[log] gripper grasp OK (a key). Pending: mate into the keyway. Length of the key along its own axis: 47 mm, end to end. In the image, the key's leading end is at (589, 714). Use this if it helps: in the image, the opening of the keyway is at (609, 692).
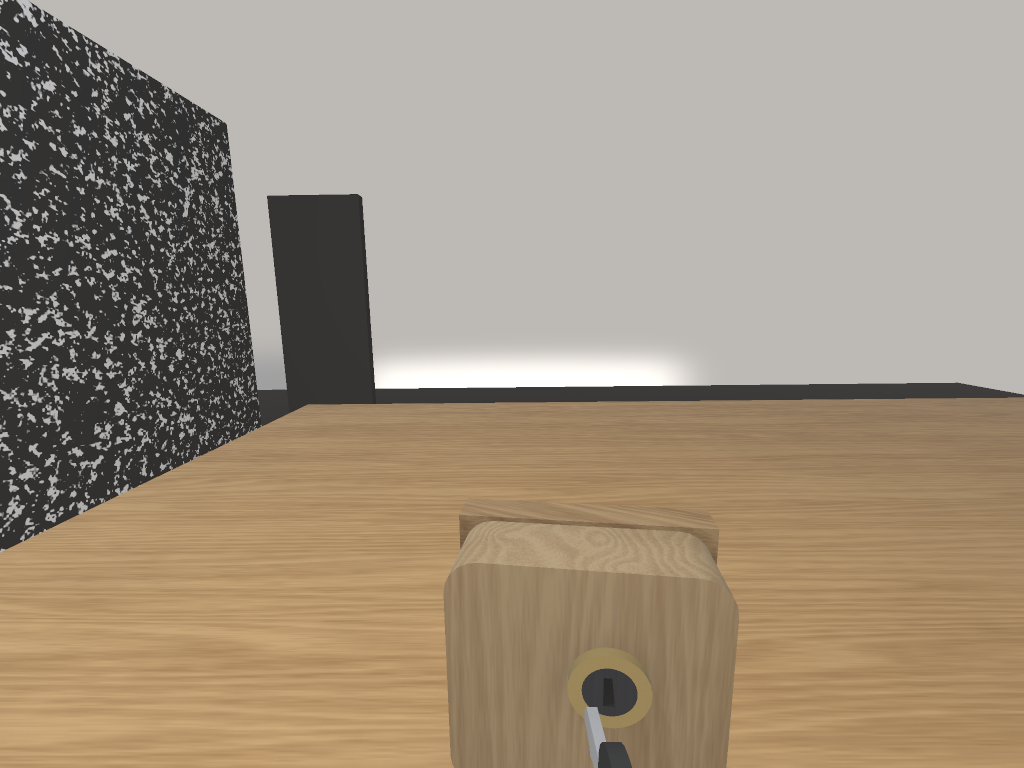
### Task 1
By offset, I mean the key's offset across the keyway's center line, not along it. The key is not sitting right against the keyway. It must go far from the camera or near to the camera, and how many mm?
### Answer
Far from the camera, by 0.7 mm.

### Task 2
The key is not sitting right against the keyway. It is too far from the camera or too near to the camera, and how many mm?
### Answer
Too near to the camera, by 0.7 mm.
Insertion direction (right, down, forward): [0.14, -0.18, 0.97]
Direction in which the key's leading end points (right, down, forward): [0.00, 0.00, 1.00]
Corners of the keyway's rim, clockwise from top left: (603, 677), (615, 679), (614, 707), (603, 706)
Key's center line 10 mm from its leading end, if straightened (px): (590, 756)

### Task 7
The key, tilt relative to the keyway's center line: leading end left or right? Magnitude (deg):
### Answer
Left, 9°

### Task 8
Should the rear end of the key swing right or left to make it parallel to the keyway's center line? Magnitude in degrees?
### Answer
Left, 9°
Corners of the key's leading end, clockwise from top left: (584, 709), (594, 709), (594, 719), (584, 719)
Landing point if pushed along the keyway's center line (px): (588, 689)

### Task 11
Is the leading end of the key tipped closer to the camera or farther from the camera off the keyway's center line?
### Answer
Farther
